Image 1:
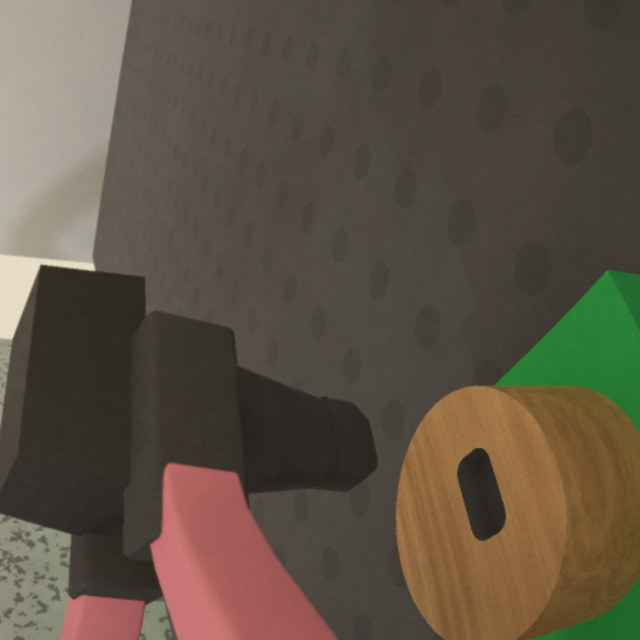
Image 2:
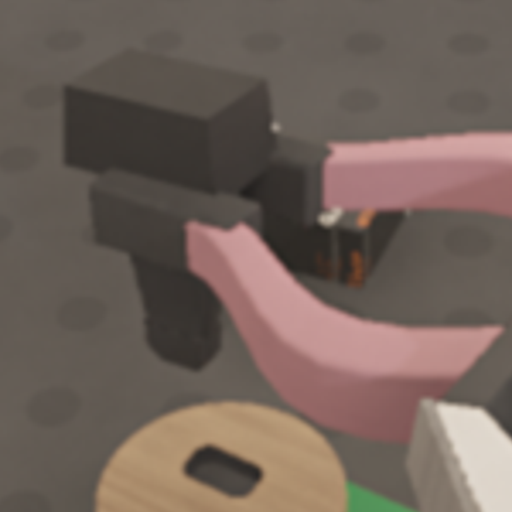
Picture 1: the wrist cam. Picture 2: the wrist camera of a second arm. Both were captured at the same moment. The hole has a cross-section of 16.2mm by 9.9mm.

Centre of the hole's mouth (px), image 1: (480, 494)
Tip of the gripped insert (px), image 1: (363, 448)
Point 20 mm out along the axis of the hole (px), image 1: (387, 502)
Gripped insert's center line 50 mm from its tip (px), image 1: (55, 395)
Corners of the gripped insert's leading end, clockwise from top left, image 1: (349, 430), (368, 414), (379, 467), (359, 482)
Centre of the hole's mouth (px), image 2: (222, 471)
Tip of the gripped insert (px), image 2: (185, 358)
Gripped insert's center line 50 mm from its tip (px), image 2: (167, 113)
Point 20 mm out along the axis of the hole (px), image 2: (214, 400)
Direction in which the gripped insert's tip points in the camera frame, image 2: [0.02, 0.82, 0.58]
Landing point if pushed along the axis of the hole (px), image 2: (196, 444)
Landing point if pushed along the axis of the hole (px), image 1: (477, 444)

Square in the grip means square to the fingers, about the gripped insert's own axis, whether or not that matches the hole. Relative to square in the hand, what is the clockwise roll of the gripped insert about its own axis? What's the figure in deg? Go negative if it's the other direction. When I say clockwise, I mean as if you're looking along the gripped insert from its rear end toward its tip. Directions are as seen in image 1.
-2

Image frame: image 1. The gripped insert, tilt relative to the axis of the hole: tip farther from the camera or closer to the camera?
Farther

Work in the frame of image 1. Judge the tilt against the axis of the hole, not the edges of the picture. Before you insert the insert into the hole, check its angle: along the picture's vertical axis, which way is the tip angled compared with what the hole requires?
Down

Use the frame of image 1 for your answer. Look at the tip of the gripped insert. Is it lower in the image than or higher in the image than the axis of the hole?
Higher

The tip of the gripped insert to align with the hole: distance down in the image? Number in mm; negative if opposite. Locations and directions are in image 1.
9.0

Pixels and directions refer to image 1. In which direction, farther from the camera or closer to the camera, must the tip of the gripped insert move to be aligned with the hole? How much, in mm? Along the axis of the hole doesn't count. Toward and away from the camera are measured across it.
Closer, 0.4 mm

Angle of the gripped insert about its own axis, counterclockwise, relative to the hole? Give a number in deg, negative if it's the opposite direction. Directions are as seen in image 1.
2
